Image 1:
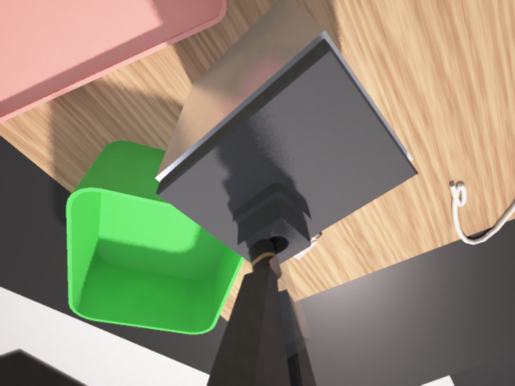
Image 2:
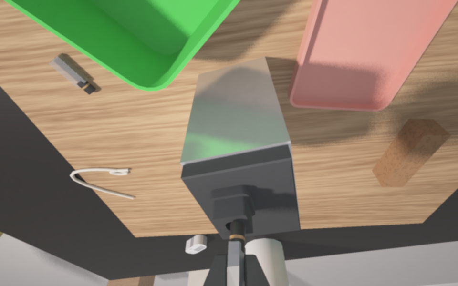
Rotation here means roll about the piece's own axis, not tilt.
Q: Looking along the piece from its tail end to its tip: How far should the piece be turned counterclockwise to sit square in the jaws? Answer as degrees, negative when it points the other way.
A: -16

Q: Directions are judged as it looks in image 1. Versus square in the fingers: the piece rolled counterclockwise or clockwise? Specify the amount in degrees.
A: Counterclockwise, 16°
